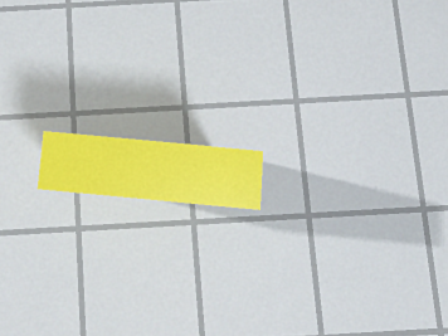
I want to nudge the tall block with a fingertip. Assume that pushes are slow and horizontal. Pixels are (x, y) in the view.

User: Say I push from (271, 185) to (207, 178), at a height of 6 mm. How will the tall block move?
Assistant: It slides along with almost no turn.
